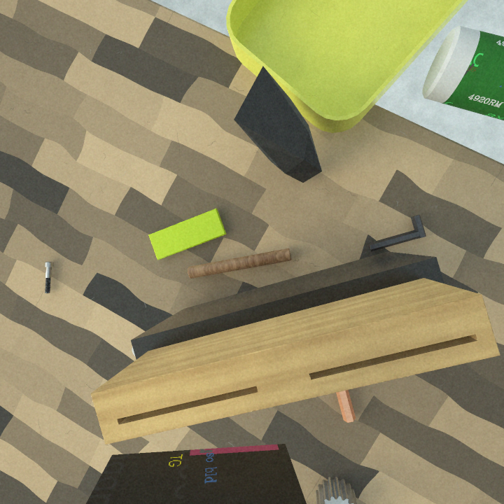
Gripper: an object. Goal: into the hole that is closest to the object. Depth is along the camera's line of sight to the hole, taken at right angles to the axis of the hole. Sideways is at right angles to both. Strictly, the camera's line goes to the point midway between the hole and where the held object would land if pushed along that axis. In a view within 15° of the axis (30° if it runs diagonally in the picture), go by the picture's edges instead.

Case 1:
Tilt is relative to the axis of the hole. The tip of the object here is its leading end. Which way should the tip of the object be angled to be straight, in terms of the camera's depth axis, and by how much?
Toward the camera, 9°
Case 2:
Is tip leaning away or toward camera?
away
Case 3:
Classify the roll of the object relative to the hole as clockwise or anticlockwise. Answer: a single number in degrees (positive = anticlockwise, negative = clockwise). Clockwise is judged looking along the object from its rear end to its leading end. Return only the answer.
-16
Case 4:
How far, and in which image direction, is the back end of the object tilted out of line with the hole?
11° to the right
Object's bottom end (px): [200, 450]
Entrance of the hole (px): [185, 406]
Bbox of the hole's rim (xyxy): [117, 386, 257, 424]
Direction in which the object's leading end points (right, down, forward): [-0.10, 0.01, 0.99]
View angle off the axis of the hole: 32 degrees
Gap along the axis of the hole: 15.6 mm
